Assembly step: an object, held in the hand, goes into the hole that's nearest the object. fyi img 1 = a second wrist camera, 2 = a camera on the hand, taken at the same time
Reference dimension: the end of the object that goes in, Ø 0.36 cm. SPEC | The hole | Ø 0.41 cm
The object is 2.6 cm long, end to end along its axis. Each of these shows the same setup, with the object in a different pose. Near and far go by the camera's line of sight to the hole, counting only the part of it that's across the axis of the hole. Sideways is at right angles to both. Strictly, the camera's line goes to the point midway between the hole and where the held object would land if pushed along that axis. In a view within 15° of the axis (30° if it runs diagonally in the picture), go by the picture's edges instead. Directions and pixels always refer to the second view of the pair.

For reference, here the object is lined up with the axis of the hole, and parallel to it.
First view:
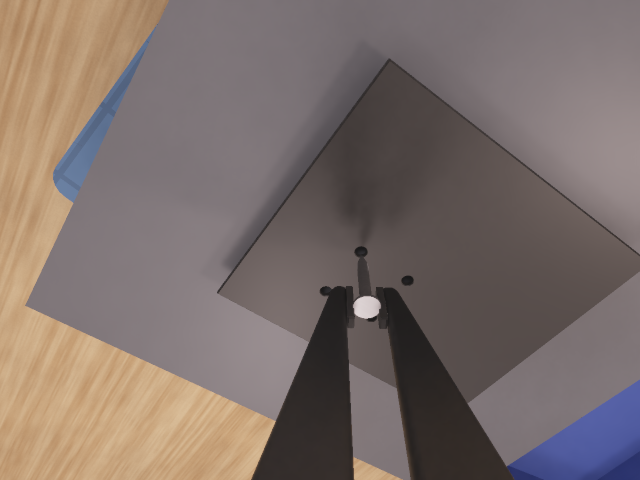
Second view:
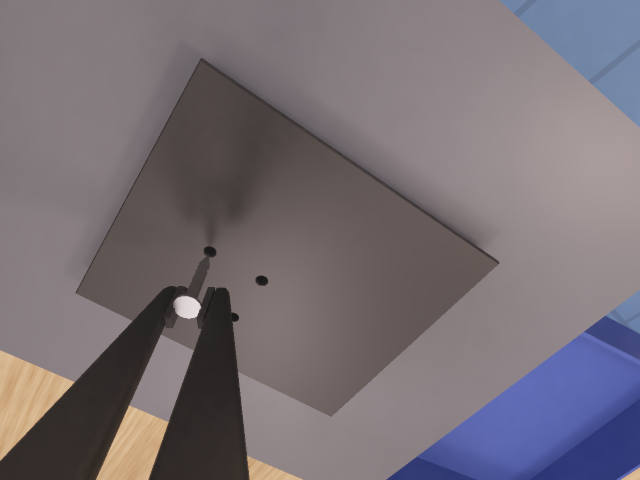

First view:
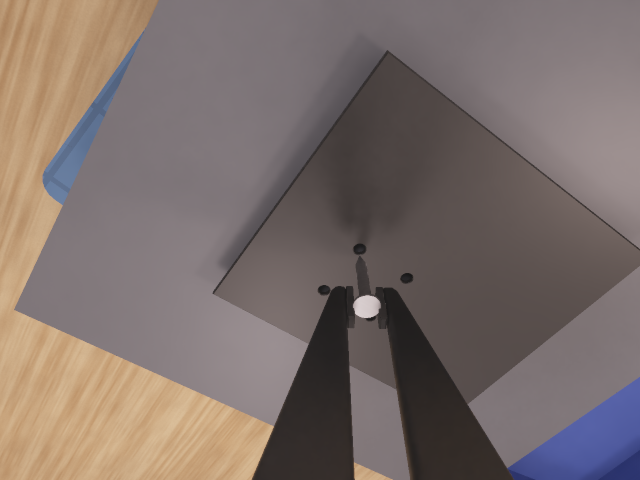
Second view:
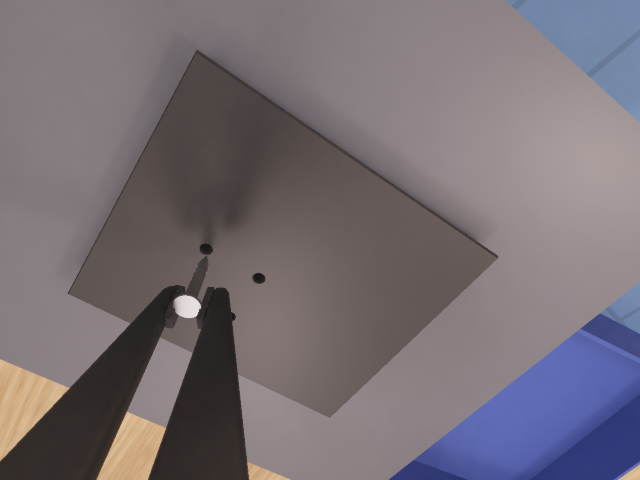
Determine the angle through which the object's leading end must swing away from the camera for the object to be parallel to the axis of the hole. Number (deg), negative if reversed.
0

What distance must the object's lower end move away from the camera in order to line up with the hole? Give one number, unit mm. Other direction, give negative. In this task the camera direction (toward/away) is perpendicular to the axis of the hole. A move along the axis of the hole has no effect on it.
-2

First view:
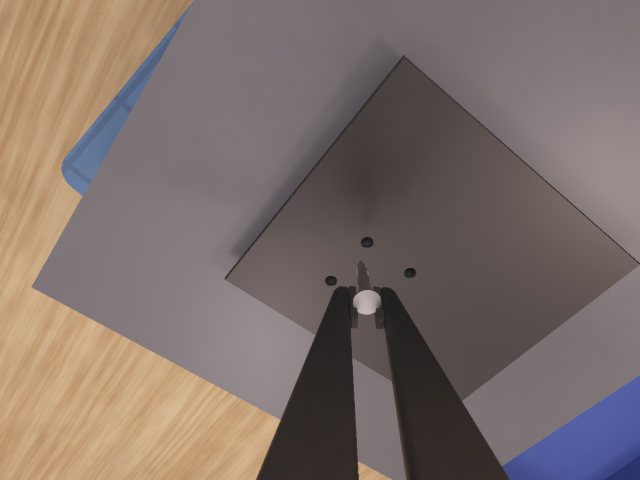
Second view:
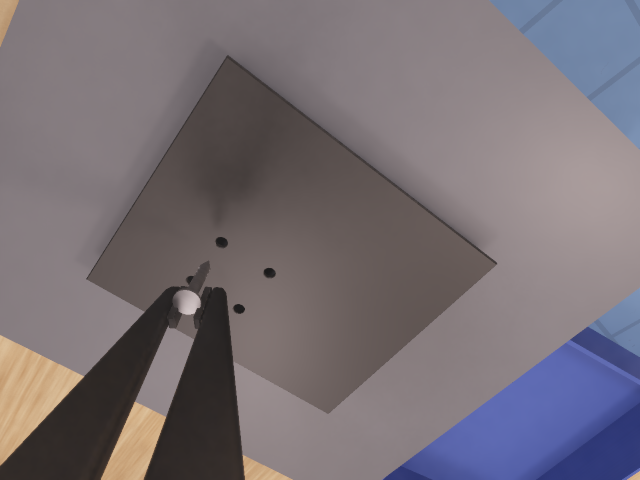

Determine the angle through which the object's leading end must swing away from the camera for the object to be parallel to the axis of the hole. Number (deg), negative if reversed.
-5

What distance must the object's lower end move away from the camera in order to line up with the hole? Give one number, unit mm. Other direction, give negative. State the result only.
-3

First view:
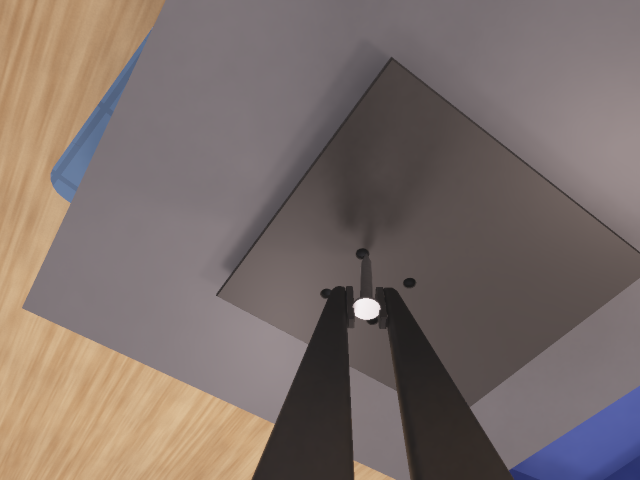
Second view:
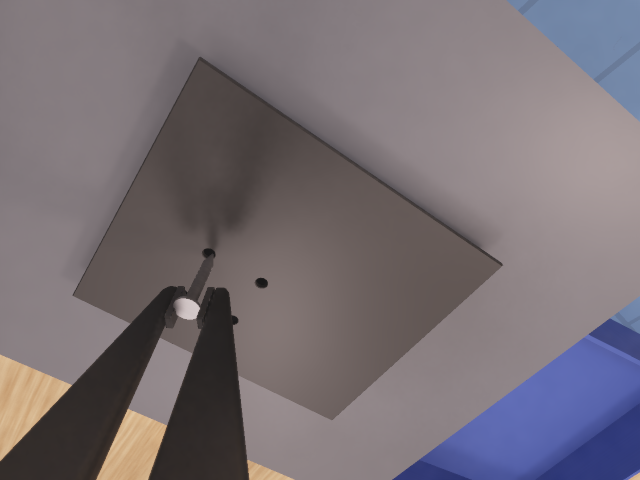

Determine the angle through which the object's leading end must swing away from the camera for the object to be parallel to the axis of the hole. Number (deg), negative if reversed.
4

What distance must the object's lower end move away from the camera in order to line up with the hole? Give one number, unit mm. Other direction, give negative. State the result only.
1
